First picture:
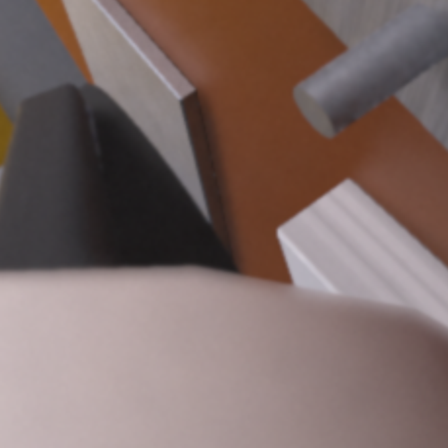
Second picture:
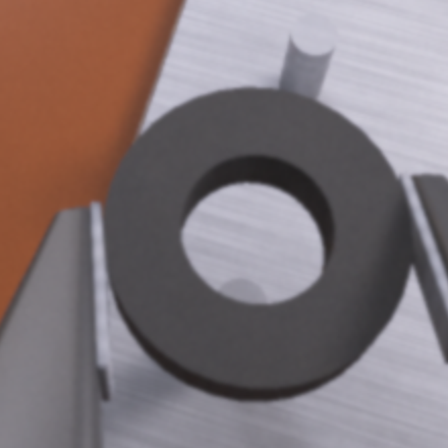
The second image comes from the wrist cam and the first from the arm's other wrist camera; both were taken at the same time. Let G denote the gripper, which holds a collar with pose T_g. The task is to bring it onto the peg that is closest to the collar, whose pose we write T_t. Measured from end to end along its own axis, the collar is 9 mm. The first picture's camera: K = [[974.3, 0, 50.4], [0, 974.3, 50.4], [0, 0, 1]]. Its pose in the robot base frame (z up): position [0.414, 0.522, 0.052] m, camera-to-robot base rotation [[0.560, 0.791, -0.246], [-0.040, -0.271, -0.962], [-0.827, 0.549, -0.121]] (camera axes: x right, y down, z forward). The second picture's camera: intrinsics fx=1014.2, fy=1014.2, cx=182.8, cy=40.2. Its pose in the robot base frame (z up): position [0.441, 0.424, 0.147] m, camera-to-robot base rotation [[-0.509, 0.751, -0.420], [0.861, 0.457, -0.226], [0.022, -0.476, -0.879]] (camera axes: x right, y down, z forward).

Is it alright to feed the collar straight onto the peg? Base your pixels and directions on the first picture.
Yes. It's lined up and straight, so slide it straight on.
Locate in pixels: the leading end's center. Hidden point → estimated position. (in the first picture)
(169, 201)
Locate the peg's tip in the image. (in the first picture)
(313, 112)
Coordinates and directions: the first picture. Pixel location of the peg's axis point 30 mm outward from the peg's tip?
(89, 268)
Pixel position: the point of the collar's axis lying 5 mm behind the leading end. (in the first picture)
(131, 228)
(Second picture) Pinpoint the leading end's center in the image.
(251, 251)
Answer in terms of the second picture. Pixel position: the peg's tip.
(240, 305)
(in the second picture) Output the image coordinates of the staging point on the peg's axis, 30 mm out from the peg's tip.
(262, 230)
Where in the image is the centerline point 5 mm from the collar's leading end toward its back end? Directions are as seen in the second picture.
(255, 237)
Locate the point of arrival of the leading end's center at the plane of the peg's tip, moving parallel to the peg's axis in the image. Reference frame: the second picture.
(239, 295)
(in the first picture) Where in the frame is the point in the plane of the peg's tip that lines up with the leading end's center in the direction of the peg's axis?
(305, 106)
